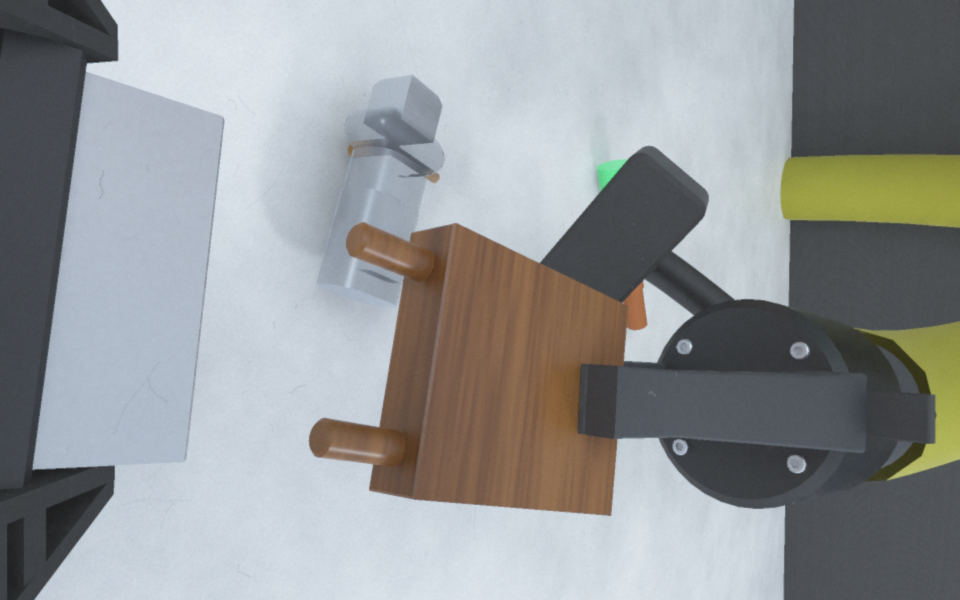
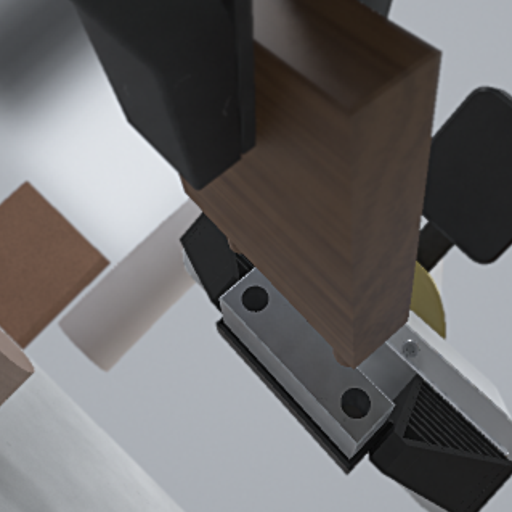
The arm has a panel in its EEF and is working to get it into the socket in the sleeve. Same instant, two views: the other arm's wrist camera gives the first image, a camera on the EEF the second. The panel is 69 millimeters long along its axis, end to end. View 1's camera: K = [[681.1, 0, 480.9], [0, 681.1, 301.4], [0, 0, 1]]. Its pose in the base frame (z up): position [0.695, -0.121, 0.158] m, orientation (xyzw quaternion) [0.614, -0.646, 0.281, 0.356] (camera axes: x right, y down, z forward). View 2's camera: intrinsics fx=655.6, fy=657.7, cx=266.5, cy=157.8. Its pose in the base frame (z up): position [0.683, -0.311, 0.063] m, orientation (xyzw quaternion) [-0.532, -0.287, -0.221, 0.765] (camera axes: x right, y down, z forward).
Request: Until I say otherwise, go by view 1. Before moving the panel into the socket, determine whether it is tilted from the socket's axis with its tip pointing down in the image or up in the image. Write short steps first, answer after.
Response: Tip at (336, 333)
50 mm back along its center line: (544, 391)
If it were straight, that would be at (547, 355)
The difference has a component of 36.0 px down in the image
At about 5.04 px/mm, that's 36.0 / 5.04 = 7.1 mm
Its back end leans asin(7.1 / 50) = 8° that way, so its tip points up in the image
Answer: Up
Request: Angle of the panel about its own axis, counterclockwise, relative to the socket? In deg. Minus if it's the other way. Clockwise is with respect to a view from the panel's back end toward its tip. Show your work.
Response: Across its tip, its midline runs from (314, 456) to (357, 221)
Matched to the socket, that would run from (310, 455) to (361, 220)
So it's rolled about 3° clockwise
Answer: -3
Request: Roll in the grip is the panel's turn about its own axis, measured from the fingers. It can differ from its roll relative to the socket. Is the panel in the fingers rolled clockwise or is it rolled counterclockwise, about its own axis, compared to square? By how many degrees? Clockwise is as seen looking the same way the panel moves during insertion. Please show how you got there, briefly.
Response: Across its tip, its midline runs from (314, 456) to (357, 221)
Square in the fingers, that would run from (310, 455) to (361, 220)
So it's rolled about 3° clockwise
Answer: Clockwise, 3 deg
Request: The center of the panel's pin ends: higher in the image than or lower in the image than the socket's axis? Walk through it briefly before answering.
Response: Tip at (336, 333), socket at (187, 286)
Gap along the axis ≈ 22.4 mm
Pushed straight in, it lands at (184, 318)
Its miss has a component of 31.6 px down in the image
Scale that way ≈ 8.04 px/mm
Offset = 31.6 / 8.04 = 3.9 mm
Answer: Lower
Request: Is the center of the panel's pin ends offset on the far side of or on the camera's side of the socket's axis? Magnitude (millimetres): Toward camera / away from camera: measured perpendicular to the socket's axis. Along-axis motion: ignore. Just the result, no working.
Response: Camera's side, 0.5 mm
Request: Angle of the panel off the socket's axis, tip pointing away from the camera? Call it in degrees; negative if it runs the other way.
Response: 1
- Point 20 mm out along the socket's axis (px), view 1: (324, 305)
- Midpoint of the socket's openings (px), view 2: (303, 348)
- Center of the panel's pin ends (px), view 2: (292, 294)
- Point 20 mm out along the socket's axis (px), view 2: (306, 315)
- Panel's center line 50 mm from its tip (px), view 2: (262, 104)
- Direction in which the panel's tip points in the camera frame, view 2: [0.11, 0.64, 0.76]
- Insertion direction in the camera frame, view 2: [0.02, 0.55, 0.83]
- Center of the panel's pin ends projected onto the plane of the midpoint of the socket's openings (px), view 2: (291, 334)
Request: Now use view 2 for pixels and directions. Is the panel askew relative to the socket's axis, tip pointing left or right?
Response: Right
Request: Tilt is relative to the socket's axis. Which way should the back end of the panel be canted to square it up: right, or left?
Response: It should be canted right.
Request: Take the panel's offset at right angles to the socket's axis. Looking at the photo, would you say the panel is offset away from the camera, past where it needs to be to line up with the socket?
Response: Yes
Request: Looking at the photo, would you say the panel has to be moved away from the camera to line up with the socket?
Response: No
